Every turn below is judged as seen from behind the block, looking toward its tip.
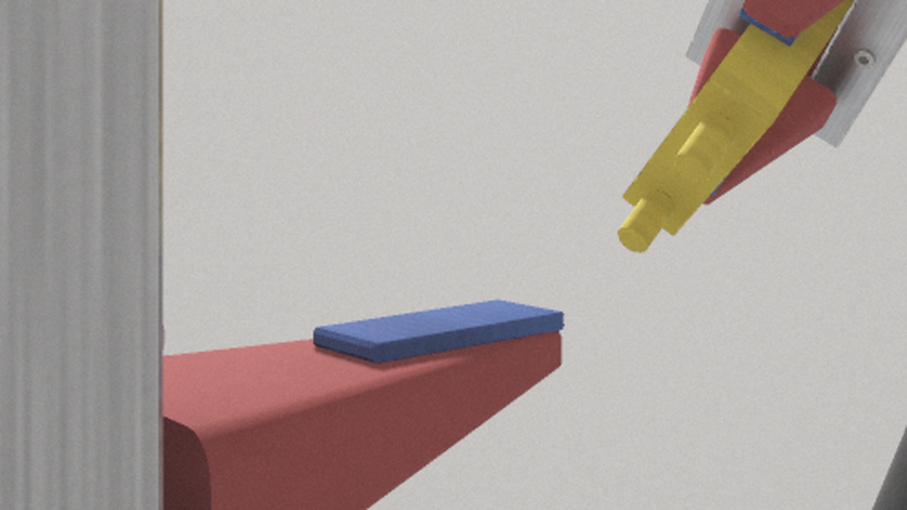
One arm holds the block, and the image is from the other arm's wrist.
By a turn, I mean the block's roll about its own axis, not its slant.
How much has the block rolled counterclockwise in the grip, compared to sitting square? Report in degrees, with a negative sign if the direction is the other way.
8
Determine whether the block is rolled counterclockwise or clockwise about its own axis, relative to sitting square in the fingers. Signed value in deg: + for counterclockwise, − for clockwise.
8
